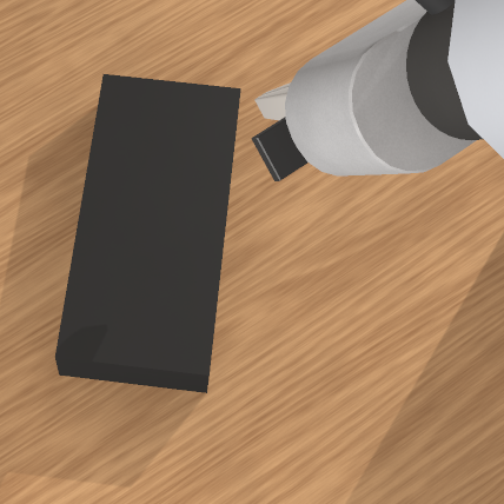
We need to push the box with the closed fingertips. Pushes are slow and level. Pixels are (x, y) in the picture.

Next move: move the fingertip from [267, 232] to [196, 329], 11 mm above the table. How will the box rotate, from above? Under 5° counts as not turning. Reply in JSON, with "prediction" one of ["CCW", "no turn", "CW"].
{"prediction": "CW"}
